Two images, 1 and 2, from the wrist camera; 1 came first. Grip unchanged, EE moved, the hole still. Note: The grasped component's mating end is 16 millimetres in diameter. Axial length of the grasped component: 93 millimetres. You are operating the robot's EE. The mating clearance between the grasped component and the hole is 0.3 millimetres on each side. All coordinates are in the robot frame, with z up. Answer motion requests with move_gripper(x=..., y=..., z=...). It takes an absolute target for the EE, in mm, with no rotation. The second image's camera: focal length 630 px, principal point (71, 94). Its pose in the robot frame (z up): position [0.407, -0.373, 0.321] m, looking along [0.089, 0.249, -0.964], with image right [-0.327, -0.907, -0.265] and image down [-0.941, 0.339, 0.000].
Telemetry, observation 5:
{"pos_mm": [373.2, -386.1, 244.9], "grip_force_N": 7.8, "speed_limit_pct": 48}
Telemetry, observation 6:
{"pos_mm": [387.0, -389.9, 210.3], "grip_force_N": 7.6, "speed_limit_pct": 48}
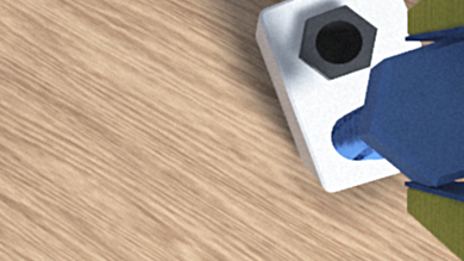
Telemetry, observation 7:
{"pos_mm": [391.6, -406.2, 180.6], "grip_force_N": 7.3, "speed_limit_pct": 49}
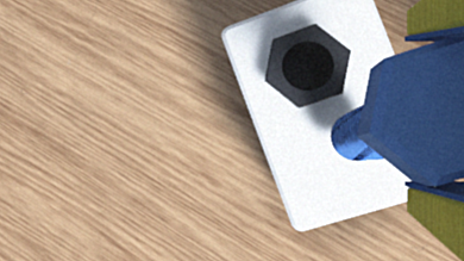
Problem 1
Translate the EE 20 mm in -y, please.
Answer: move_gripper(x=391.6, y=-426.2, z=180.6)
